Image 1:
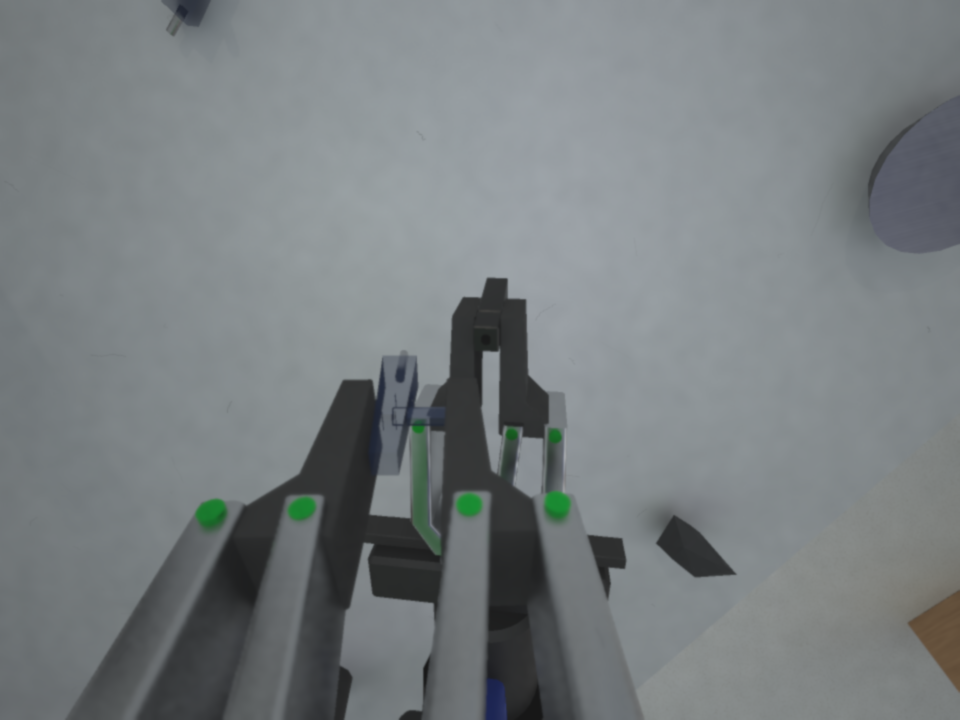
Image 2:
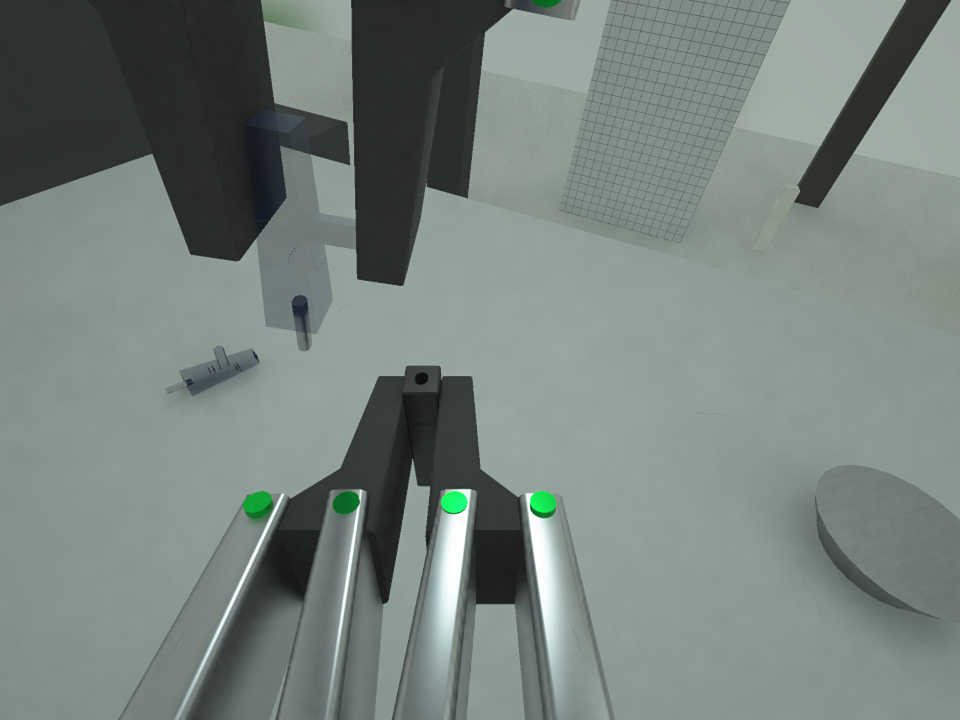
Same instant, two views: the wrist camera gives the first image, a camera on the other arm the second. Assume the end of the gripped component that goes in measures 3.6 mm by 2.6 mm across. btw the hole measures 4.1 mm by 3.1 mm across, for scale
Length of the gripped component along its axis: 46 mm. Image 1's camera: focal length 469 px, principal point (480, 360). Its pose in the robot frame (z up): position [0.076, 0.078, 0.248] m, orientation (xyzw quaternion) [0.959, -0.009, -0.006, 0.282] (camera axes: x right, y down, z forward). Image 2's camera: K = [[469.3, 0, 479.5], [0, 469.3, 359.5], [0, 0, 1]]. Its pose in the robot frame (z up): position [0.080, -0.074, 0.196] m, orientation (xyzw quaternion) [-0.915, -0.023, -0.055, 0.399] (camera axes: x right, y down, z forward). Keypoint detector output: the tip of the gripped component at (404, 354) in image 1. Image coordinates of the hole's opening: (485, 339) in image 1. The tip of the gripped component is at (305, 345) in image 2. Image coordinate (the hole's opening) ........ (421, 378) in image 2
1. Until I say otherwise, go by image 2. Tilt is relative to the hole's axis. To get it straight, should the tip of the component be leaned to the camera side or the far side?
Lean it 3° to the camera side.

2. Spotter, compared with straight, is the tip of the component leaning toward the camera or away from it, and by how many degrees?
Away from the camera, 3°

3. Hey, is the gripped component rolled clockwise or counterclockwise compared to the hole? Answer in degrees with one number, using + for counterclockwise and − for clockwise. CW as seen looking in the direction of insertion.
-3

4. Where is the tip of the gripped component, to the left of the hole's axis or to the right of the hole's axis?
left
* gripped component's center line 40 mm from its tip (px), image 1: (387, 446)
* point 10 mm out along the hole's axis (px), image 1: (482, 356)
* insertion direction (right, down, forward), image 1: [0.13, -0.55, 0.83]
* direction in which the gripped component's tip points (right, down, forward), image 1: [-0.03, -0.55, 0.83]
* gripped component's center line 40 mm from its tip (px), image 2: (280, 158)
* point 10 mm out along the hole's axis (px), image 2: (417, 346)
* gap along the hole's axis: 10.4 mm
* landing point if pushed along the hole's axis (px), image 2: (316, 379)
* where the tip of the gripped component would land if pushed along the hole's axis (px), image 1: (412, 337)
